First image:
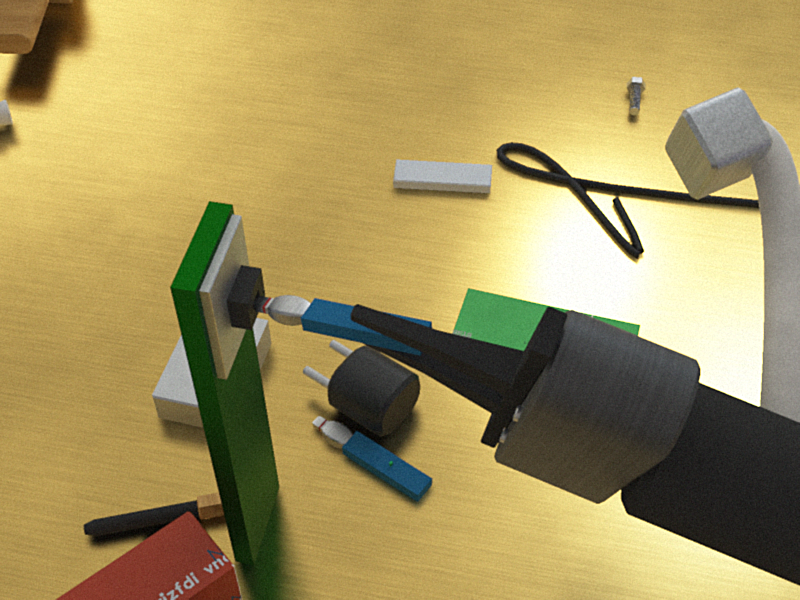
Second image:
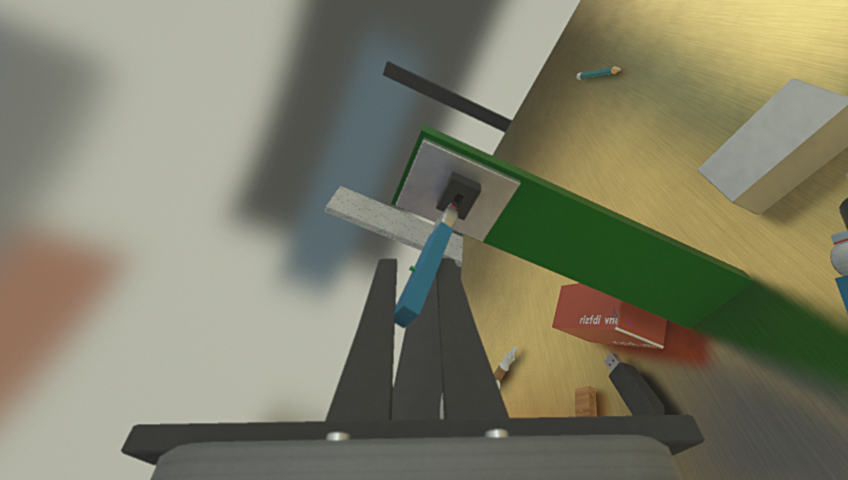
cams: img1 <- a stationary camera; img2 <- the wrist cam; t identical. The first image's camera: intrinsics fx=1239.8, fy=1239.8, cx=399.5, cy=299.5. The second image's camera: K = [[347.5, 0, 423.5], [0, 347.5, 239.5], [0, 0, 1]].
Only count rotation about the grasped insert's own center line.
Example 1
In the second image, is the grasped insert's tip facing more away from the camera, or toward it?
Away
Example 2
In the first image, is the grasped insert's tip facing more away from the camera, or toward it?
Away
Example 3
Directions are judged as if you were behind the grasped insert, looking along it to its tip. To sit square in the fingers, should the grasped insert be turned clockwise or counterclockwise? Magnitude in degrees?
Counterclockwise, 29°
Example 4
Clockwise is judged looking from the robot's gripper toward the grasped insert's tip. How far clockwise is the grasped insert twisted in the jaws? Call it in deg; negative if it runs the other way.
29
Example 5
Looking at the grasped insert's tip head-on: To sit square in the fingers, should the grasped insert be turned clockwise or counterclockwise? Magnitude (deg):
Clockwise, 29°
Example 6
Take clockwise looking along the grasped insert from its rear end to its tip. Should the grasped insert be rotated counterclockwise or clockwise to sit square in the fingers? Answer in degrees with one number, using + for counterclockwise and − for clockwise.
29
